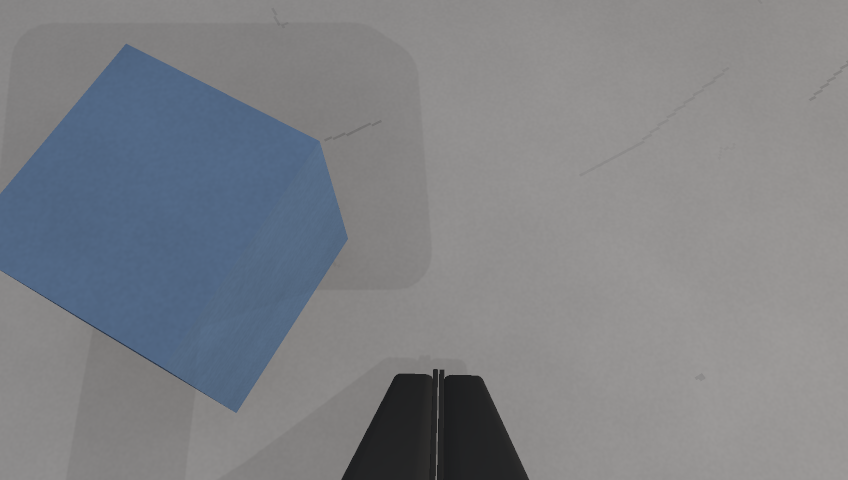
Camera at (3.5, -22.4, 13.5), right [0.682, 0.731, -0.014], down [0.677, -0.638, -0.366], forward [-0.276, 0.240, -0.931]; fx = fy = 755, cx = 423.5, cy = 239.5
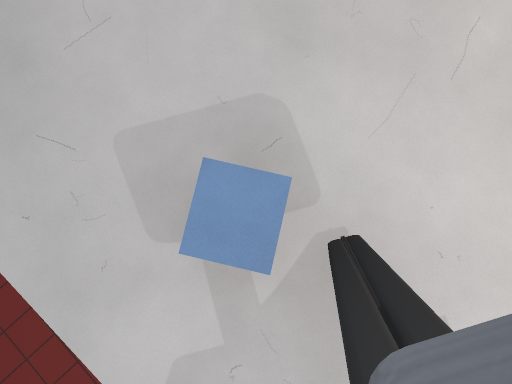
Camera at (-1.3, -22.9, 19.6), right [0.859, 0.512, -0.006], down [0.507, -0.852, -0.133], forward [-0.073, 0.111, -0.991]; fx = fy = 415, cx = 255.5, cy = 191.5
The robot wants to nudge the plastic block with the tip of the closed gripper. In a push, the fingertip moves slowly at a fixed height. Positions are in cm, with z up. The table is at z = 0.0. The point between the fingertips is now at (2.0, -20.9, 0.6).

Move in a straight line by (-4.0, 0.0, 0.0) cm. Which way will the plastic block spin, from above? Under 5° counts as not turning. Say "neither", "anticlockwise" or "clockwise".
anticlockwise
